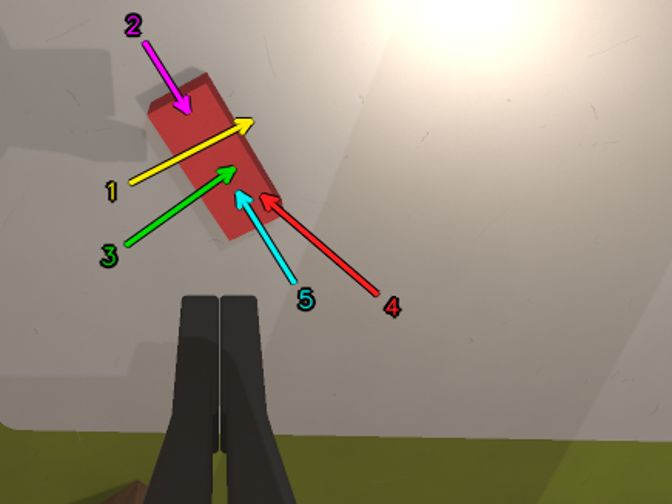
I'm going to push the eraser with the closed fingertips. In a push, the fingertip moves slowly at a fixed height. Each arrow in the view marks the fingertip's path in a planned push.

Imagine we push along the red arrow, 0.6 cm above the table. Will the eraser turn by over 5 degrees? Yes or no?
No
